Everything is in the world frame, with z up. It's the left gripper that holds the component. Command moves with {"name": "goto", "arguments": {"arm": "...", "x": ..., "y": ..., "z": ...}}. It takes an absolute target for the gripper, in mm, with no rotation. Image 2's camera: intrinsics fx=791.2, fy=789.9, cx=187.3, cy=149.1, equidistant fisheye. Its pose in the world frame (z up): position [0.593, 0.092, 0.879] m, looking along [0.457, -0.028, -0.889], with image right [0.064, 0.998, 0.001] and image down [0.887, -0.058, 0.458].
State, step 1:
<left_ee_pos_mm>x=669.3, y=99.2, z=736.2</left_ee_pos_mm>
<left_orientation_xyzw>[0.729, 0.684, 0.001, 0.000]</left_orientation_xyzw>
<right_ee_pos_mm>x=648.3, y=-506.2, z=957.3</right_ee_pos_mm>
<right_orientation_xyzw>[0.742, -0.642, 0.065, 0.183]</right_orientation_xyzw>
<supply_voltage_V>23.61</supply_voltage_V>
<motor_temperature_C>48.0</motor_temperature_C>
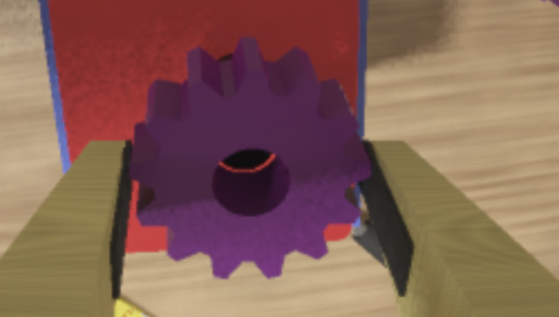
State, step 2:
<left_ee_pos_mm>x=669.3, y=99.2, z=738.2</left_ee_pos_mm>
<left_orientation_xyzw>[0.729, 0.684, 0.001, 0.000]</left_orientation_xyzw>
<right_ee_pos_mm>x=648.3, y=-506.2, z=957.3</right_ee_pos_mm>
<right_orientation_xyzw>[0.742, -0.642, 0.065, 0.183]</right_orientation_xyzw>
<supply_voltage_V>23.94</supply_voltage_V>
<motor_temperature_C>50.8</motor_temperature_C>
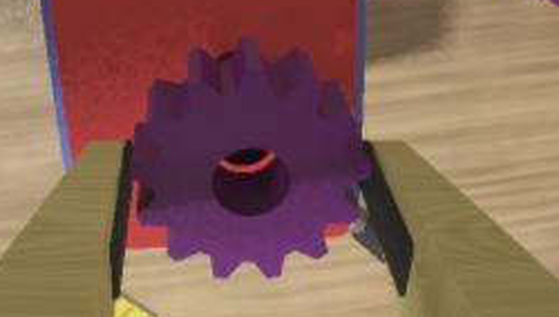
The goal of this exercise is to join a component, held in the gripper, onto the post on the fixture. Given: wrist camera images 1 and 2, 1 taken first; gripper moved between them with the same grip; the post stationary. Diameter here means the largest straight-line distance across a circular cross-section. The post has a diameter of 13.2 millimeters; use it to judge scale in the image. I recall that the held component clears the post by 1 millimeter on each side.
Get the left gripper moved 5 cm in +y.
{"name": "goto", "arguments": {"arm": "left", "x": 669.3, "y": 149.2, "z": 738.2}}
